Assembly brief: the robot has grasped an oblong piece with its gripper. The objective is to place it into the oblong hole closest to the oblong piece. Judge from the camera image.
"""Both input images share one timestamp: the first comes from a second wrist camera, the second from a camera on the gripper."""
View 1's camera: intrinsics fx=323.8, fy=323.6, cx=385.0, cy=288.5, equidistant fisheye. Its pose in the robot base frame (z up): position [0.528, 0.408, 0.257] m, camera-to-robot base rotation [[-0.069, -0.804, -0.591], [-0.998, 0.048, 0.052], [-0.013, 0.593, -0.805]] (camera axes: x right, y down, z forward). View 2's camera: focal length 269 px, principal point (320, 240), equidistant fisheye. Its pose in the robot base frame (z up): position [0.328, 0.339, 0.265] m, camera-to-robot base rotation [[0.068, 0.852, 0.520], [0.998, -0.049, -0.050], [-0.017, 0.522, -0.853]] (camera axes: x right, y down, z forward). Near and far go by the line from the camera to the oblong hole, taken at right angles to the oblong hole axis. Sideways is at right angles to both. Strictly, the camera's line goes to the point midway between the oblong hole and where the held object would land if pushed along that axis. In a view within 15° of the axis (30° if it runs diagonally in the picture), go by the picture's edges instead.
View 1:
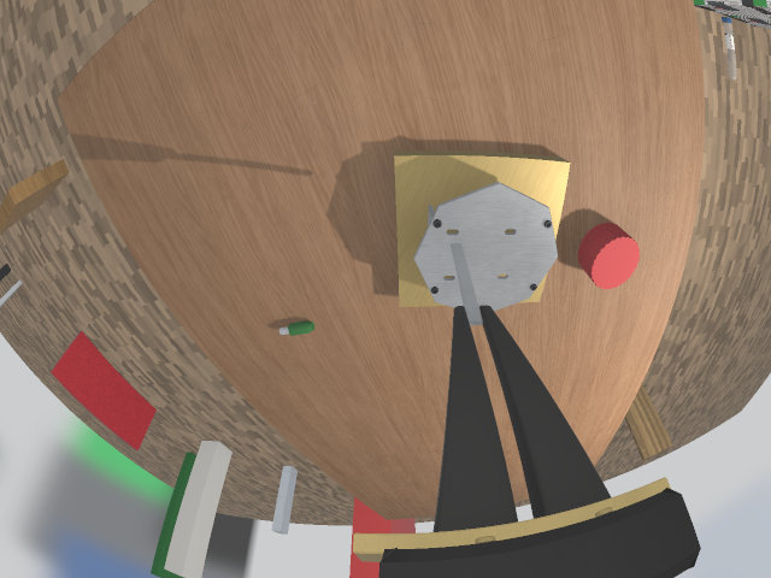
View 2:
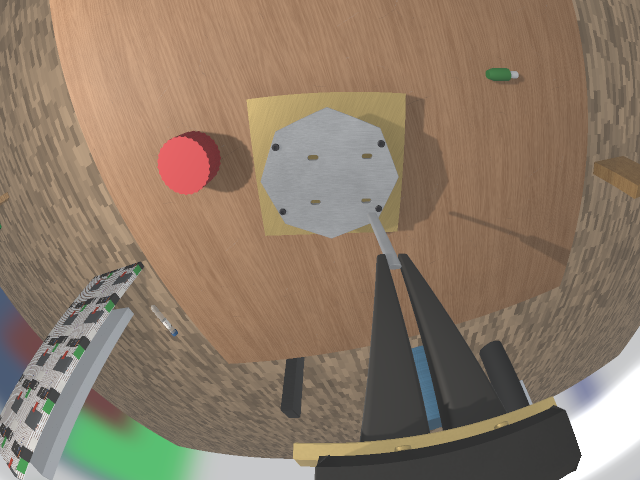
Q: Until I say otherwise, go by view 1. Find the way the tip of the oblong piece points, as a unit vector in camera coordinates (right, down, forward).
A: [0.05, -0.62, 0.78]
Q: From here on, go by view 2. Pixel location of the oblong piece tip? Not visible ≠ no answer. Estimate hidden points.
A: (371, 214)
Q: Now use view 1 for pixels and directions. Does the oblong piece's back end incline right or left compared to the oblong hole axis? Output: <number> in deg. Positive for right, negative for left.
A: -3
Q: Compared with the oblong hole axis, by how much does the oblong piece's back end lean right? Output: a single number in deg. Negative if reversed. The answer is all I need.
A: -3
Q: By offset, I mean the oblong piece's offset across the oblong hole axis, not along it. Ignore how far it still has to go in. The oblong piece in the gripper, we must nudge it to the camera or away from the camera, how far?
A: Away from the camera, 2 mm.
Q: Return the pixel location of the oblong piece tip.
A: (456, 245)
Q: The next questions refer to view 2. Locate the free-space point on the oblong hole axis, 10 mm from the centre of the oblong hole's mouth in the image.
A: (368, 205)
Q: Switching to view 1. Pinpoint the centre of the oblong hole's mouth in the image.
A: (452, 232)
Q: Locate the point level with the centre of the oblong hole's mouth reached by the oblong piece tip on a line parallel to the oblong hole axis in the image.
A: (450, 229)
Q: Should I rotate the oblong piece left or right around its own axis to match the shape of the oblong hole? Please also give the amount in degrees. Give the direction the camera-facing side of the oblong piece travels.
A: Unclear from this view: somewhere between 4° left and 25° right. A closer look or another angle would help.
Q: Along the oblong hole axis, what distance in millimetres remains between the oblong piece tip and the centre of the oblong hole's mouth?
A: 23 mm
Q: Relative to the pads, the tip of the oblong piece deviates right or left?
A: Right
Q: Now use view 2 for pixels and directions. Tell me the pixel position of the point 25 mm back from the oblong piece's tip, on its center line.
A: (378, 228)
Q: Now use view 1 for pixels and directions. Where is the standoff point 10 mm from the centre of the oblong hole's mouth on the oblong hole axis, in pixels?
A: (454, 238)
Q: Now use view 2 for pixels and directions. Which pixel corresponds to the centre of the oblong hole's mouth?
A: (366, 200)
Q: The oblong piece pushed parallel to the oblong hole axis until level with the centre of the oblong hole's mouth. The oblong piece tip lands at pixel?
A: (367, 203)
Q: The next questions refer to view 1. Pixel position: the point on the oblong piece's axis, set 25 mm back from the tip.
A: (461, 266)
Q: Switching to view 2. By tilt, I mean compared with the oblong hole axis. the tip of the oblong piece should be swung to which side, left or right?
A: right
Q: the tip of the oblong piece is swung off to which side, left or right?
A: left
